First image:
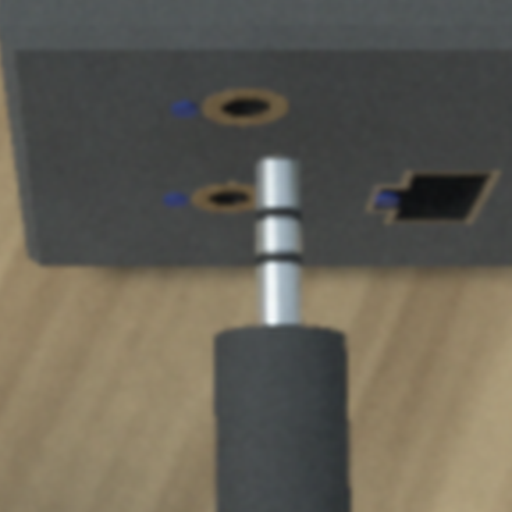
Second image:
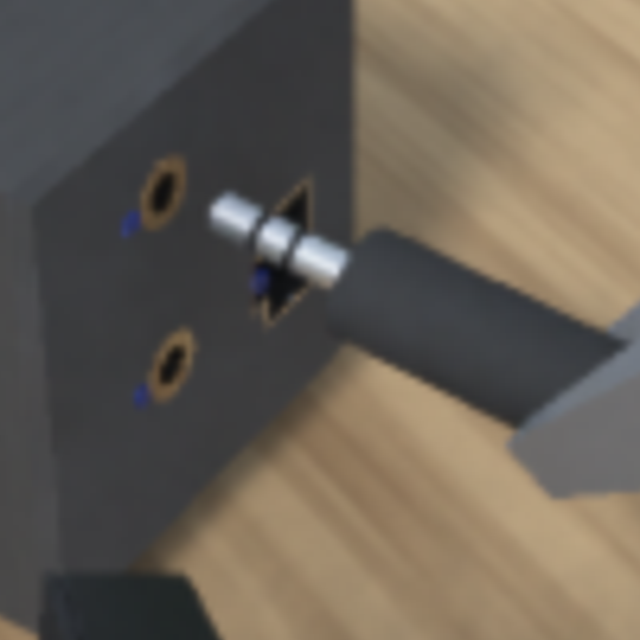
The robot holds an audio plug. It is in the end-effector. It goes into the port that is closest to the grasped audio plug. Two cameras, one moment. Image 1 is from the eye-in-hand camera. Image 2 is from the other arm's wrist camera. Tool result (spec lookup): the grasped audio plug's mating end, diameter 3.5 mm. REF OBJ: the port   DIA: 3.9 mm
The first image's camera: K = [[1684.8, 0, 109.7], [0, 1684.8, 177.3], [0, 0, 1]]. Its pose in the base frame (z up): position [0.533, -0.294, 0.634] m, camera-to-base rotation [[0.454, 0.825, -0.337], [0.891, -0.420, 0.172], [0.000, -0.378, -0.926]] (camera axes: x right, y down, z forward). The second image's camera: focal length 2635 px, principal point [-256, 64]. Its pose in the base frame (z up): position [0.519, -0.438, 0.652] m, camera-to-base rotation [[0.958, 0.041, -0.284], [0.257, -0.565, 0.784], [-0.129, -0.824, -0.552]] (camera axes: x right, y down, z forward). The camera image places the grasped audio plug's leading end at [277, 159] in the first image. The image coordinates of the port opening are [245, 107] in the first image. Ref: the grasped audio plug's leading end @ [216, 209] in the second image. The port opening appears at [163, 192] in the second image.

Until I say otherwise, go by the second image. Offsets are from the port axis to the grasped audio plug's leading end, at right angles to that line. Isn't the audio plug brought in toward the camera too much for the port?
No
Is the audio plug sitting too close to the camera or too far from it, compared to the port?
Too far
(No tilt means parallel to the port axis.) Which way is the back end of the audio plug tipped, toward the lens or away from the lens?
Away from the lens
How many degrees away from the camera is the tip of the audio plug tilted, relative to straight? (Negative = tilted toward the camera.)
-4°
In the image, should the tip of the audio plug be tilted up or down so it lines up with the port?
down
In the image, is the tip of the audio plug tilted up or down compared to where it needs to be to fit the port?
up
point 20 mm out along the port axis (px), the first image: [253, 355]
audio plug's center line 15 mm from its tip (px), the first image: [280, 349]
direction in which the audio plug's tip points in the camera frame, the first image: [0.01, -0.96, 0.28]
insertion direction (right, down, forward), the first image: [0.00, -0.93, 0.38]
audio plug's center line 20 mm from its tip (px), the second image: [423, 313]
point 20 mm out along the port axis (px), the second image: [370, 273]
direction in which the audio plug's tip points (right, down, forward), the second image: [-0.74, -0.39, 0.55]
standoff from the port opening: 3.6 mm
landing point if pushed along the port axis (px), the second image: [181, 196]
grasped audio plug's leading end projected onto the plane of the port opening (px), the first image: [275, 118]
